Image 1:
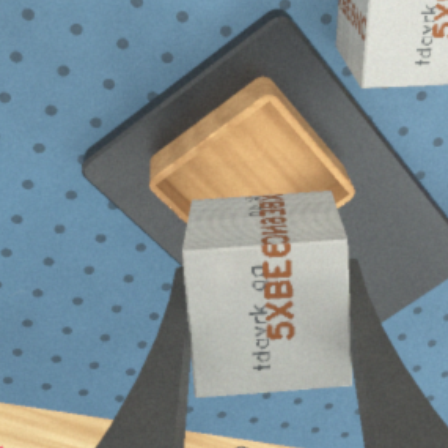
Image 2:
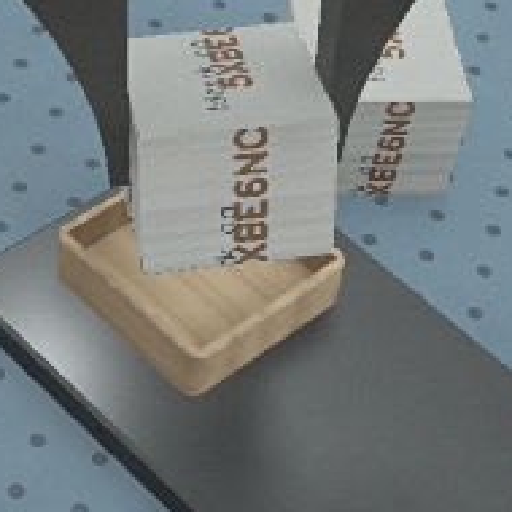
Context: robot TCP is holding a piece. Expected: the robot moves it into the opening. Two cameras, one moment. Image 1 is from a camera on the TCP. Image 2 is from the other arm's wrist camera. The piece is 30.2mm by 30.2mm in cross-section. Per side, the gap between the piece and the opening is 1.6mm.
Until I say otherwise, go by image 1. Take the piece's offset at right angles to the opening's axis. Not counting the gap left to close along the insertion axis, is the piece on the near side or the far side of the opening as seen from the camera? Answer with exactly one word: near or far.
far

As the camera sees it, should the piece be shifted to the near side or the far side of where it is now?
the near side

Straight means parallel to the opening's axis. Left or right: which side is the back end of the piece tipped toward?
Left

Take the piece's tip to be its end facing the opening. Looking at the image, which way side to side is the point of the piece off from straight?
Right

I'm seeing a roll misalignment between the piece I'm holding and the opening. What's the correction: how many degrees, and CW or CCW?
35° CCW

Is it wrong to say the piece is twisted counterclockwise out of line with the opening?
Yes

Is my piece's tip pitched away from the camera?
Yes.
